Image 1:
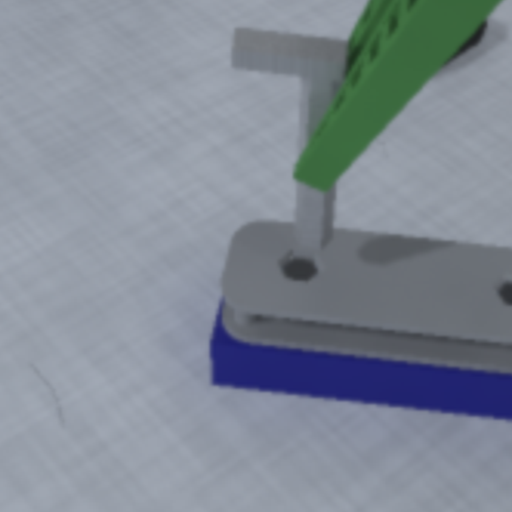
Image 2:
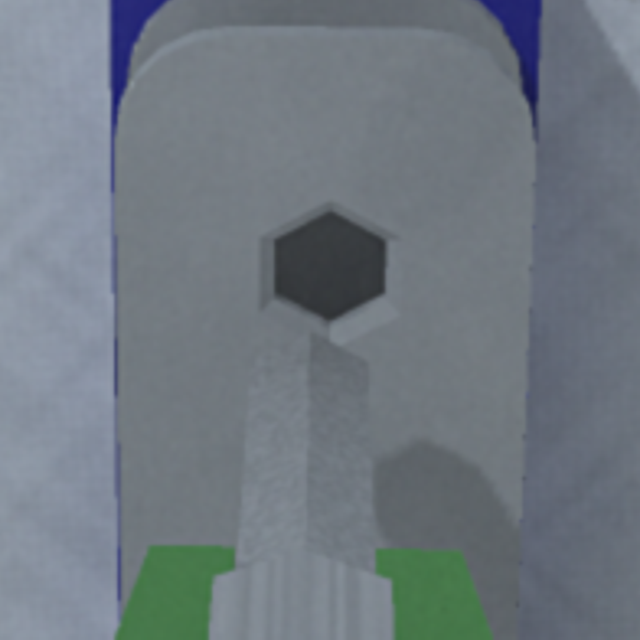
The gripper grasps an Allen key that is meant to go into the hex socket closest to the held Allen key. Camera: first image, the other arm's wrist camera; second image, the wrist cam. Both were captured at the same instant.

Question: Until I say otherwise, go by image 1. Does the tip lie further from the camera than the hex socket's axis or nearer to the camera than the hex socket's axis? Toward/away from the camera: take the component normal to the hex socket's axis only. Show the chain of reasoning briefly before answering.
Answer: Image 1: tip at [313, 238], hex socket at [300, 265]
Image 2: tip at [309, 386], hex socket at [330, 276]
Let g be the gap along the axis, d the offset away from image 1's camera, and s the offset to the right in image 1
s ≈ 2.4 mm
In image 1 it looks 5.7 mm out along the axis: 0.69 g + 0.72 d - 0.01 s = 5.7
In image 2 it looks -1.3 mm across the axis (right is positive): 1.0 d + 0.08 s = -1.3
Solving: g = 9.9 mm, d = -1.5 mm
So: Nearer

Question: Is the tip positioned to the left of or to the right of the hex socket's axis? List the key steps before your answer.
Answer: Tip at [313, 238], hex socket at [300, 265]
Gap along the axis ≈ 9.9 mm
Pushed straight in, it lands at [311, 270]
Its miss has a component of 11.0 px to the right
Scale that way ≈ 4.64 px/mm
Offset = 11.0 / 4.64 = 2.4 mm
So: Right

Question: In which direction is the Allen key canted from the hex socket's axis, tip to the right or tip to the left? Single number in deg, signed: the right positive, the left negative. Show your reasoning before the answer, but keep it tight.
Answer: Tip at [313, 238]
30 mm back along its center line: [319, 126]
If it were straight, that would be at [318, 126]
The difference has a component of 2.0 px to the right
At about 5.31 px/mm, that's 2.0 / 5.31 = 0.4 mm
Its back end leans asin(0.4 / 30) = 1° that way, so its tip points to the left
So: -1
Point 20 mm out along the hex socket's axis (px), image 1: [303, 197]
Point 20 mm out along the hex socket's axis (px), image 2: [332, 435]
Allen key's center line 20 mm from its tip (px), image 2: [305, 581]
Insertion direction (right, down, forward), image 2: [0.02, -0.27, 0.96]
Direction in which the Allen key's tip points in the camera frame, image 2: [0.03, -0.28, 0.96]
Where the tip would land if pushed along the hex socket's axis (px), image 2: [310, 312]

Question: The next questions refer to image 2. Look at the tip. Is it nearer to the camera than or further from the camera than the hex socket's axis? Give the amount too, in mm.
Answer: Further, 2.5 mm
